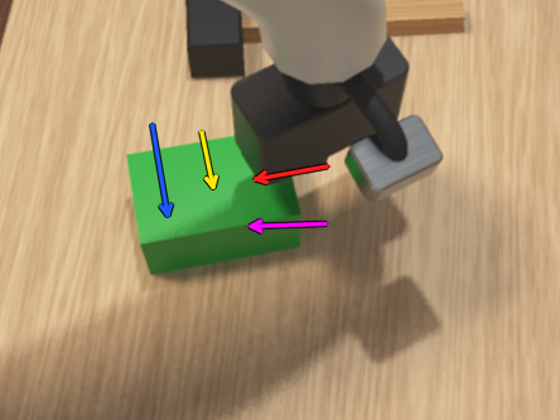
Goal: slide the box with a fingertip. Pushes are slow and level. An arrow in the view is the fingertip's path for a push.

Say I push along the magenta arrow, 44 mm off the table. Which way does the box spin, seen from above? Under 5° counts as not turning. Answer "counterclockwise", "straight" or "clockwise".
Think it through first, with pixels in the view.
The push goes from (325, 223) to (250, 226).
In the view, it goes mostly left.
The center of mass is at (215, 202). Projected to the push's height, it's at (213, 193).
The push's line passes below the center of mass.
Pushing left, below the center of mass, turns it clockwise.
Answer: clockwise
